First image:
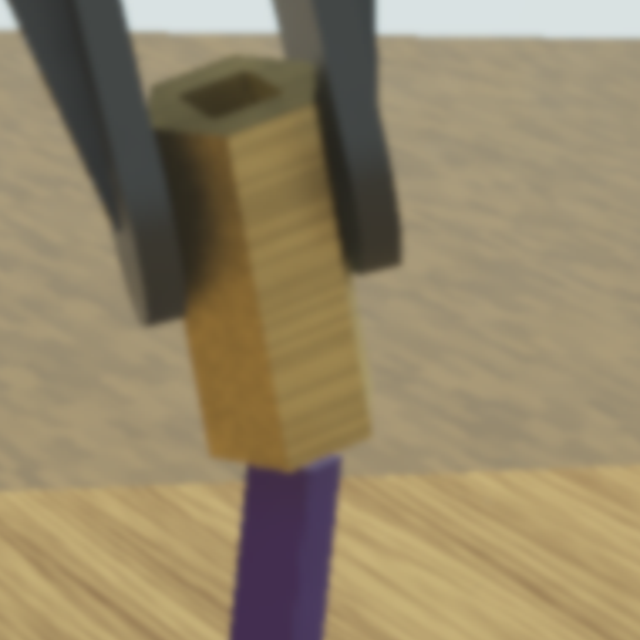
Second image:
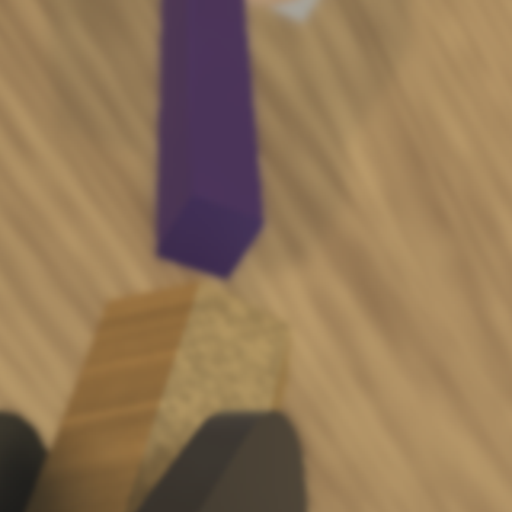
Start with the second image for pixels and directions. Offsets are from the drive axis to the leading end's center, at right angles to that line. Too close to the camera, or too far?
Too far.
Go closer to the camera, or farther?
Closer.
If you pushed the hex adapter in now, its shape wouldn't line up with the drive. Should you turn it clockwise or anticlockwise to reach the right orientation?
Turn it anticlockwise.
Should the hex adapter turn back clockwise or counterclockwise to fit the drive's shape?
counterclockwise
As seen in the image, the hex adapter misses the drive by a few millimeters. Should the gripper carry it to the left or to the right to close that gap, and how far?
To the right, 1 mm
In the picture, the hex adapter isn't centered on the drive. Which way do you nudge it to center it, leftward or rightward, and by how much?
Rightward, 1 mm
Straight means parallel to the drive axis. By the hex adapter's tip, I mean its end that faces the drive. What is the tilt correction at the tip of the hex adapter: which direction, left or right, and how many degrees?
Left, 15°
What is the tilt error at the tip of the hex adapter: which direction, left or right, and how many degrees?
Right, 15°
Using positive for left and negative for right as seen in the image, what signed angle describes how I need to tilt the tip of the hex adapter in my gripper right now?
15°
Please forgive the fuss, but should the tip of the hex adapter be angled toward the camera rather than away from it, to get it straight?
No
